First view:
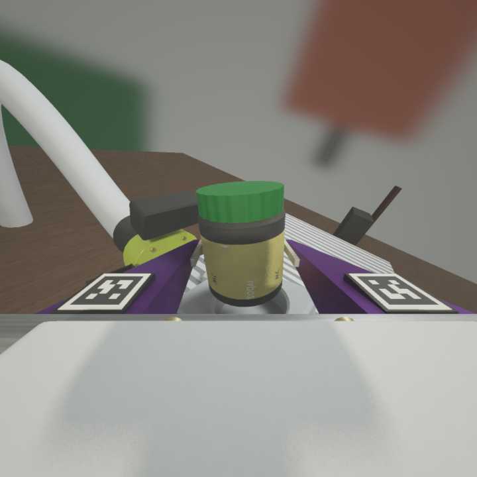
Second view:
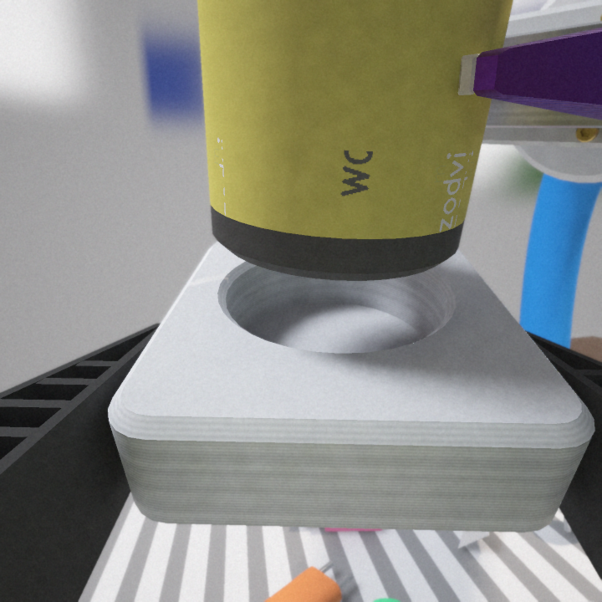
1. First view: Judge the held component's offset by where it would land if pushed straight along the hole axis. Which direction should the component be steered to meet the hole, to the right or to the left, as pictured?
It should be steered to the right.

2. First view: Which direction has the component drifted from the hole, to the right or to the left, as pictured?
It has drifted to the left.

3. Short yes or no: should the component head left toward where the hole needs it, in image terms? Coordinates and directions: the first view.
No

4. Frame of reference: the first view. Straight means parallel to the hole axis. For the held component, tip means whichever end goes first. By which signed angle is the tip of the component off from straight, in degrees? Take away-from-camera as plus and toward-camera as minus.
+3°

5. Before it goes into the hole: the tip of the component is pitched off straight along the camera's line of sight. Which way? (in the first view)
Away from the lens

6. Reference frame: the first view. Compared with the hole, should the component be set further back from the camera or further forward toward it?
Further forward

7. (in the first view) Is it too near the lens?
No
